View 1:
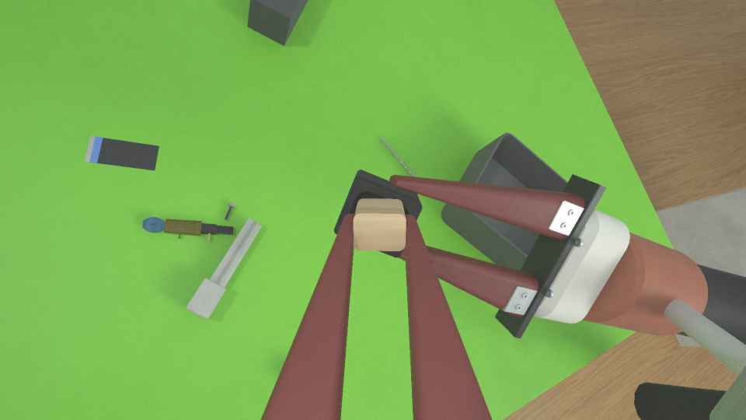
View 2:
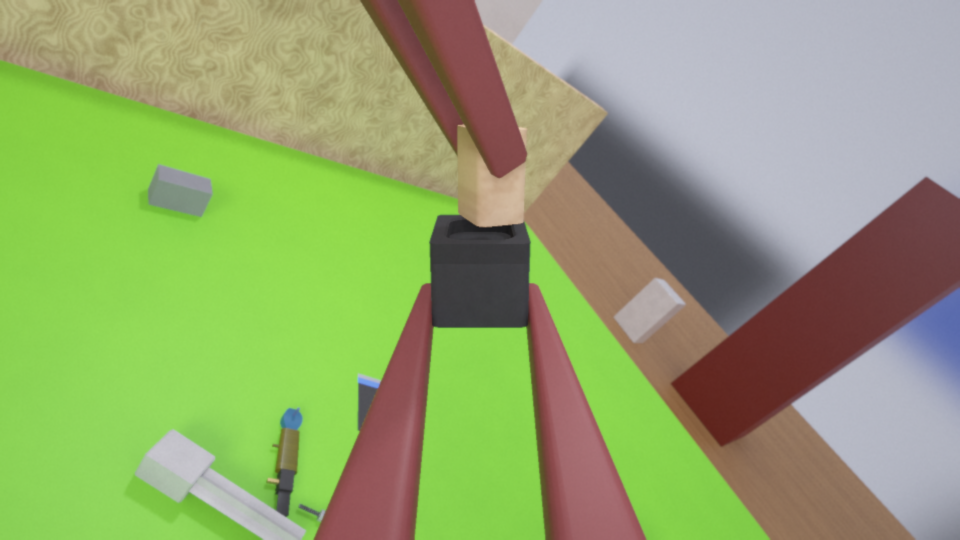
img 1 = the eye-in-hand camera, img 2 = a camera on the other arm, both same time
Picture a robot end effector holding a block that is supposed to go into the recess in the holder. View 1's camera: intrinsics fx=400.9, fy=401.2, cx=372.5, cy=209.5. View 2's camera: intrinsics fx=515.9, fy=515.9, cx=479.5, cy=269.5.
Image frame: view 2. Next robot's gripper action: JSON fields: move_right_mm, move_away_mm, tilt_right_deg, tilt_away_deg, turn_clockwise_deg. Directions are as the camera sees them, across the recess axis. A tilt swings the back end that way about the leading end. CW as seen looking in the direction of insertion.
{"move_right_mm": -2.8, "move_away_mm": -0.2, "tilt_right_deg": 0, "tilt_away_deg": 0, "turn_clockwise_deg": 22}

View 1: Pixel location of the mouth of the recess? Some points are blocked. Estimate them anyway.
(377, 219)

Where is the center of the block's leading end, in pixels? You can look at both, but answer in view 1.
(379, 215)

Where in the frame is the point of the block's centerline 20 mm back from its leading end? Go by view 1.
(379, 228)

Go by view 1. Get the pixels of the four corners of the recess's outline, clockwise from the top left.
(360, 189), (411, 210), (394, 247), (344, 228)

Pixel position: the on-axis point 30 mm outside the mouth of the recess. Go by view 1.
(376, 242)

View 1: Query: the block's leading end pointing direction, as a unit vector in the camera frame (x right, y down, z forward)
[0.02, -0.24, 0.97]

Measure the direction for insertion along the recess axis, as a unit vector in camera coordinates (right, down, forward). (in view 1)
[0.02, -0.25, 0.97]

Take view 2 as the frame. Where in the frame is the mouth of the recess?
(480, 227)

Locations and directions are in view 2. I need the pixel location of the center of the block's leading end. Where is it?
(489, 217)

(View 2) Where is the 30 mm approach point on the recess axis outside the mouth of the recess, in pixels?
(480, 118)

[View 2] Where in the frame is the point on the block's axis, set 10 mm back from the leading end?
(490, 181)

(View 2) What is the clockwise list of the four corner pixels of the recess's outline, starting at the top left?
(450, 217), (509, 217), (514, 239), (445, 239)

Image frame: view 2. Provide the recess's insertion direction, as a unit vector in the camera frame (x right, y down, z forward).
[0.00, 0.94, 0.34]

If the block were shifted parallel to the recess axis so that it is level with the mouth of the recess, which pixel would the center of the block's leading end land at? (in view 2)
(489, 227)

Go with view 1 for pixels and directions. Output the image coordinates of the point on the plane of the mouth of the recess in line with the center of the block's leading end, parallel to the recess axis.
(379, 213)

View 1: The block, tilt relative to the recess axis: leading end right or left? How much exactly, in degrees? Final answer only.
0 degrees
